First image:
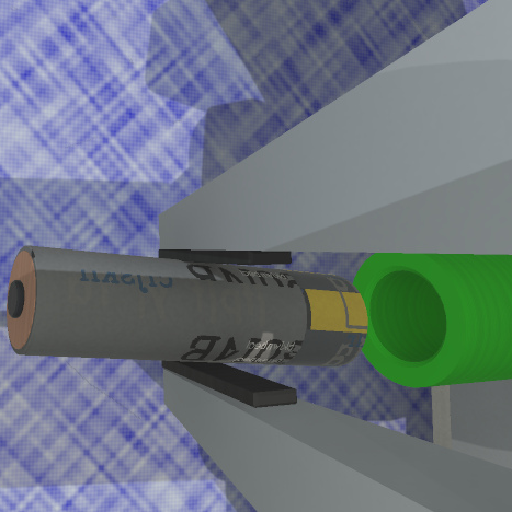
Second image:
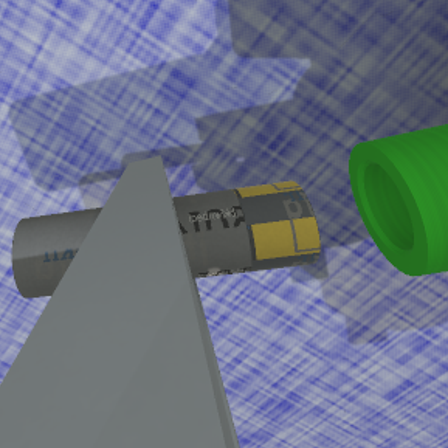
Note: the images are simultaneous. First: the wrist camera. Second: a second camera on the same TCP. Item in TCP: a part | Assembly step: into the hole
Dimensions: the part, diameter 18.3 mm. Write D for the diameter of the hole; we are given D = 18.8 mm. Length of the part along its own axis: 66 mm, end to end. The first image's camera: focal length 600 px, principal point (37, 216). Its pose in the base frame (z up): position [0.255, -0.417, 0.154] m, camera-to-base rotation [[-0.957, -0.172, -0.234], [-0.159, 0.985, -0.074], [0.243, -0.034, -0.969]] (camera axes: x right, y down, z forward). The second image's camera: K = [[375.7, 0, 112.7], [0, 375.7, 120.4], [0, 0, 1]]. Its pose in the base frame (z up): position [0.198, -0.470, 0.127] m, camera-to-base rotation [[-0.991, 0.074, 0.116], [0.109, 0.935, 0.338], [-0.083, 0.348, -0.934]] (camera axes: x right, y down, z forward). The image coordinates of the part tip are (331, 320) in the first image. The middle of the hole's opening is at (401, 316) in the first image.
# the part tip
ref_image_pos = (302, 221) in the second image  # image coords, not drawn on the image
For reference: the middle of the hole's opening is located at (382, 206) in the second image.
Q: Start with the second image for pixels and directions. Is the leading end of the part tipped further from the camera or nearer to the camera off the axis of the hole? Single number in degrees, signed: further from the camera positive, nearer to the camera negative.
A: +6
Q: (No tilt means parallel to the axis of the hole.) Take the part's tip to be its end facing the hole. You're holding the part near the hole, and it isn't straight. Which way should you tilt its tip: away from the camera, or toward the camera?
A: toward
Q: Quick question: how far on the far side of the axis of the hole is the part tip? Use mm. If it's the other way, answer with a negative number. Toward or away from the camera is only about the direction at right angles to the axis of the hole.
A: 0
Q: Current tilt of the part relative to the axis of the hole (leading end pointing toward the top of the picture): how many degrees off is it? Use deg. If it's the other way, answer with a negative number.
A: -3
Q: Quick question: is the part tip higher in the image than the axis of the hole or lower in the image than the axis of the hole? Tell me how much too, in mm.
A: 0 mm
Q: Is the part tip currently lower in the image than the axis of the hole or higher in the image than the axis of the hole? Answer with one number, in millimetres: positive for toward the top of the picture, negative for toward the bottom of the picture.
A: 0
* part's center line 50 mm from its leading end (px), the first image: (101, 304)
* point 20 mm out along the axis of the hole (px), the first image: (318, 321)
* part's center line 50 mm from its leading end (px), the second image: (86, 249)
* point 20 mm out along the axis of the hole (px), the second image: (287, 224)
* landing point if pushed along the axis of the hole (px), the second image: (381, 206)
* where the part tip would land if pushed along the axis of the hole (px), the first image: (400, 316)
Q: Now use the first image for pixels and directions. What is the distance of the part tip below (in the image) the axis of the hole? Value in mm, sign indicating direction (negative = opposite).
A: 0
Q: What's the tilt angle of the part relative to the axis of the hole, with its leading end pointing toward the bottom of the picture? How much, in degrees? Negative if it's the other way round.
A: +6
